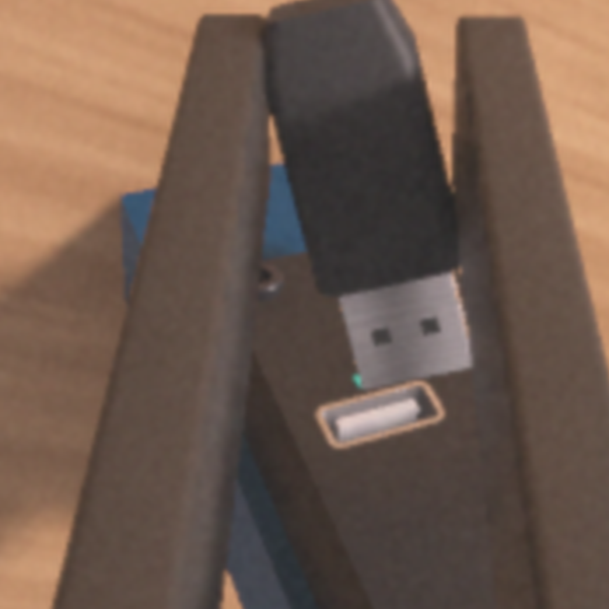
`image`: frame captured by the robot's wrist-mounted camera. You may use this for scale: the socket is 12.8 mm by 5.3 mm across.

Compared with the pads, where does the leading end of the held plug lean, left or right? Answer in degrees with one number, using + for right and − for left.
+13.7
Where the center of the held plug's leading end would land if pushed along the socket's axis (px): [411, 452]
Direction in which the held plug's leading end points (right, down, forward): [0.23, 0.95, 0.20]
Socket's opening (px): [380, 413]
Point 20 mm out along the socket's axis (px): [389, 277]
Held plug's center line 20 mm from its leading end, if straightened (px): [430, 221]
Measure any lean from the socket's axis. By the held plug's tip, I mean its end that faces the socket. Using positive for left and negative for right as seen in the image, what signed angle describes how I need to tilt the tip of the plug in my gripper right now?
17.1°
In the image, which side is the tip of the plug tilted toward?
Right
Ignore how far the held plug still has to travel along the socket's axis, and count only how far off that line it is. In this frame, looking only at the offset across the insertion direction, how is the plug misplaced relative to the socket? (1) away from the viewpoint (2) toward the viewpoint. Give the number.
2
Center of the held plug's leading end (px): [418, 370]
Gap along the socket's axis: 12.2 mm
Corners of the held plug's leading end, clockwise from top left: [364, 371], [472, 348], [473, 368], [362, 391]
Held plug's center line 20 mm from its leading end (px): [374, 197]
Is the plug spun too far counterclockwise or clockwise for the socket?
Clockwise
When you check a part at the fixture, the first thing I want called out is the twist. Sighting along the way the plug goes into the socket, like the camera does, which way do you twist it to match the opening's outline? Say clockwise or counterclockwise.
counterclockwise
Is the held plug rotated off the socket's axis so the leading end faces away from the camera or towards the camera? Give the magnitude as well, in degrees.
16.0° towards
